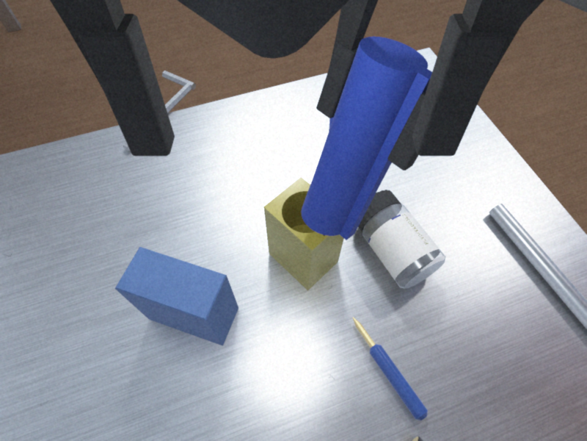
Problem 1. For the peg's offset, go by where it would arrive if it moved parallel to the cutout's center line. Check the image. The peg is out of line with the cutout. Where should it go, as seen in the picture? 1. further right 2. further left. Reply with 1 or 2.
2

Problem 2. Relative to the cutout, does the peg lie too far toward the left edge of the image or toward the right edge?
It lies too far toward the right edge.

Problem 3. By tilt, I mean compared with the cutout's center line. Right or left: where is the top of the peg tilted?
right

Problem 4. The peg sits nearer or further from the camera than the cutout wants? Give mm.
Nearer, 10 mm.

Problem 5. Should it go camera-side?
No.

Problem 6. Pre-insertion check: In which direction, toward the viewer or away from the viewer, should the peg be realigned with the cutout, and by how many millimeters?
Away from the viewer, 10 mm

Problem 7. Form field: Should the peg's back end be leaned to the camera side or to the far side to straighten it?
The back end should be leaned 14° to the camera side.
